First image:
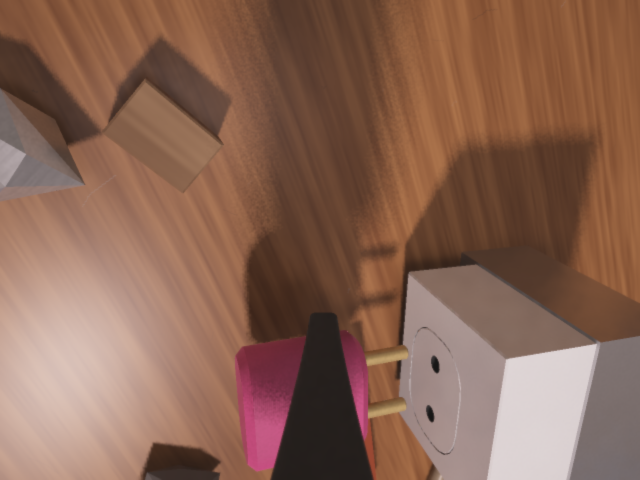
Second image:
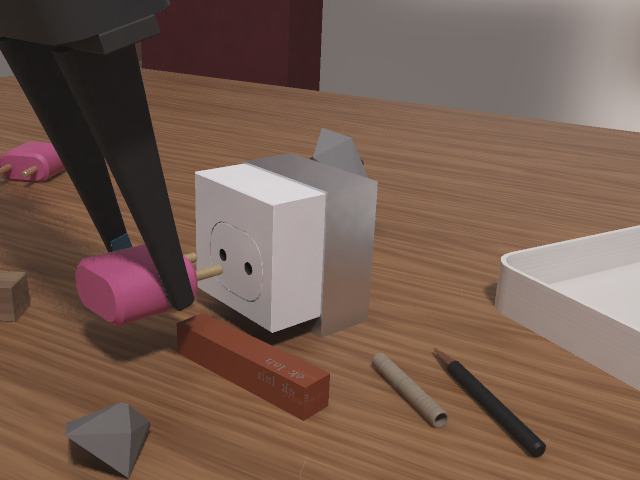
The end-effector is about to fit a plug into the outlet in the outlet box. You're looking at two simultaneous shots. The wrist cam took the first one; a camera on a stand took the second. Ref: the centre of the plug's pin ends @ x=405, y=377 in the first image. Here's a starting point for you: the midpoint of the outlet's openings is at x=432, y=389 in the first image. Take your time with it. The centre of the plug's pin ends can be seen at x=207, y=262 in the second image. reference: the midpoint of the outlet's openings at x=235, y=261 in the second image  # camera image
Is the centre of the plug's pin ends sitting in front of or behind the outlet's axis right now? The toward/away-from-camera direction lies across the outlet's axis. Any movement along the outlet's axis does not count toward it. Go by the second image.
behind
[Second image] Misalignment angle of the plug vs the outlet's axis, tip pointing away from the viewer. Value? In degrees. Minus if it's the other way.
+1
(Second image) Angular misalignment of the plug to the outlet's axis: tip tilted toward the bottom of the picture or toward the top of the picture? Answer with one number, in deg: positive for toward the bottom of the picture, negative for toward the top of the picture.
-1
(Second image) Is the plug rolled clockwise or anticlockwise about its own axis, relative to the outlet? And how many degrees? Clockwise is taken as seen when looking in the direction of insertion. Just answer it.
2° anticlockwise
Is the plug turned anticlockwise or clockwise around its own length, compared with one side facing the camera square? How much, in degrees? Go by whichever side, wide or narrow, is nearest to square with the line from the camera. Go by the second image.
24° clockwise
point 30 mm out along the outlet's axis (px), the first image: x=345, y=405
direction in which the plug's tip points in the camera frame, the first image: [0.96, -0.11, 0.26]
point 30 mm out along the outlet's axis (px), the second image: x=174, y=277
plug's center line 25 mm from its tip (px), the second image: x=156, y=276
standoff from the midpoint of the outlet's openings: 10.1 mm
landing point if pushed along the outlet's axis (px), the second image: x=227, y=257
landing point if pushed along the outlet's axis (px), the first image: x=433, y=373
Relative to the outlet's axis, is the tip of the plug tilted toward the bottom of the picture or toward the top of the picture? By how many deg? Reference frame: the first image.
1° up
